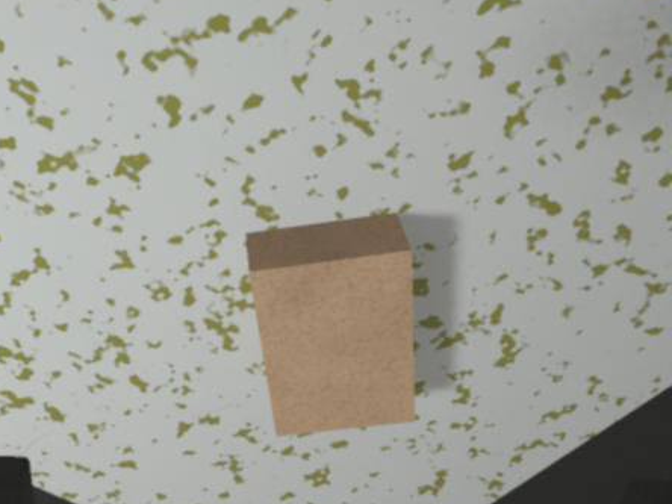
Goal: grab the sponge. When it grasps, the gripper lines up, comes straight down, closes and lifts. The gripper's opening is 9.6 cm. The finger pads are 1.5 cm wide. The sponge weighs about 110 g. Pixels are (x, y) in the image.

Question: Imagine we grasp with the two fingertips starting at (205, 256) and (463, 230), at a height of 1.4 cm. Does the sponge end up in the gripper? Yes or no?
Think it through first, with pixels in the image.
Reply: Way in: clear.
The fingers overlap it by 1.1 cm from their tips.
Width at the pads: 5.8 cm
Once gripped, the pads press on it head-on.
Weight: about 110 g
Center of mass: (333, 330), 4.3 cm horizontally from the middle of where it's gripped
The pads can hold that.
Answer: Yes
